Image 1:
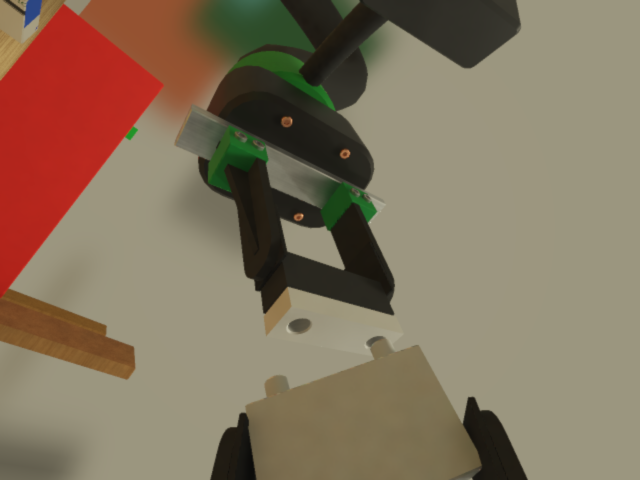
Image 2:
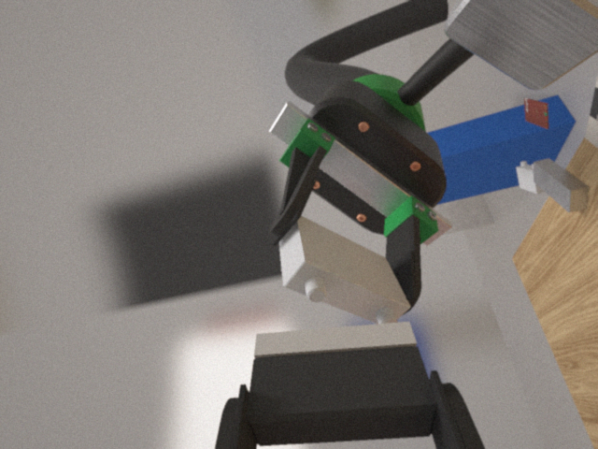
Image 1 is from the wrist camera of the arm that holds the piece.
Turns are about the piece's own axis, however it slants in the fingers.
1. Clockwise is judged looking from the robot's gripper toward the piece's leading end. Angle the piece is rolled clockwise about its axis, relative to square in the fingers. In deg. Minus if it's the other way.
2
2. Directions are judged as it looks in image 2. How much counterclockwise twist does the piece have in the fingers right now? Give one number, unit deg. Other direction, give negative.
2
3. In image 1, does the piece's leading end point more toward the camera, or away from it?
away
